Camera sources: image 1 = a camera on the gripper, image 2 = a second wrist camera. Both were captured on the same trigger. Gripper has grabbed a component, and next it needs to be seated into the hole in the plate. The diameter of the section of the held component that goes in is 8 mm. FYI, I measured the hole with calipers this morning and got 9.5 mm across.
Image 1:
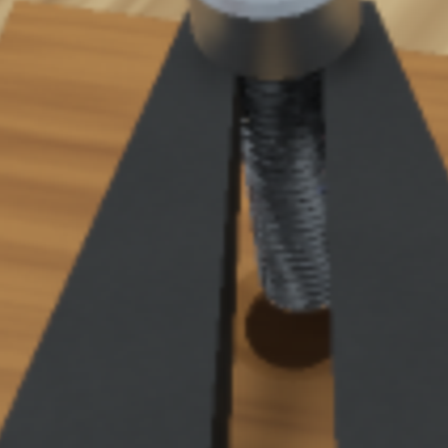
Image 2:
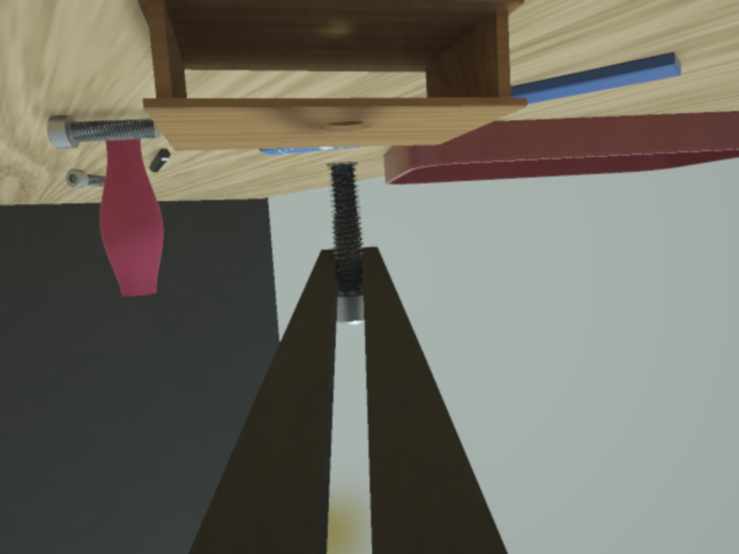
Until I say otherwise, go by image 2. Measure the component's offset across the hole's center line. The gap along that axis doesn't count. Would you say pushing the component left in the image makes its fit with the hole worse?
Yes

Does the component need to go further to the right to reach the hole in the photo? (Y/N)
Y

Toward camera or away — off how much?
1.2 mm toward the camera.

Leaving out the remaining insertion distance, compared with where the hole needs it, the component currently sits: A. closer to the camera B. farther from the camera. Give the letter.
A

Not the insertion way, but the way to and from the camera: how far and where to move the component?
1.2 mm farther from the camera

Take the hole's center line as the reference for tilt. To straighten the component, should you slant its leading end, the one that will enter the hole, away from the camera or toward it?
away

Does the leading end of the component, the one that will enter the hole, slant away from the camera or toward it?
toward

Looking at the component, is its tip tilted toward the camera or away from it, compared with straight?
toward
